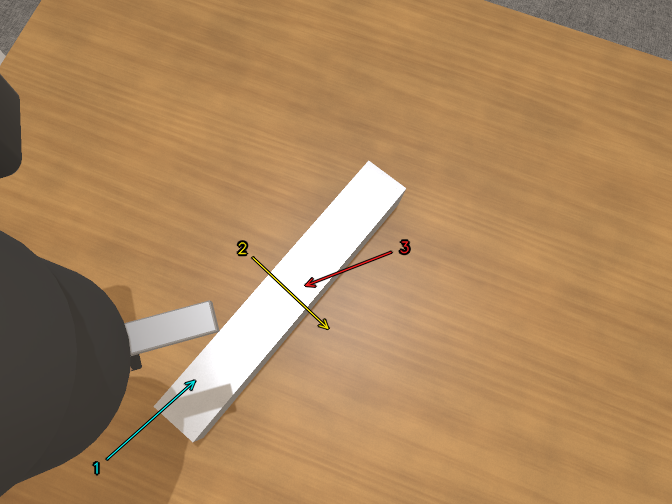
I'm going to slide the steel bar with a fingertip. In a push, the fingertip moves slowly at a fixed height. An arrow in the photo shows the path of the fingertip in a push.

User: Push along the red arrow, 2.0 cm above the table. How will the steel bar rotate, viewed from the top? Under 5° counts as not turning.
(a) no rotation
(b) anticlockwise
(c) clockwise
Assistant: b
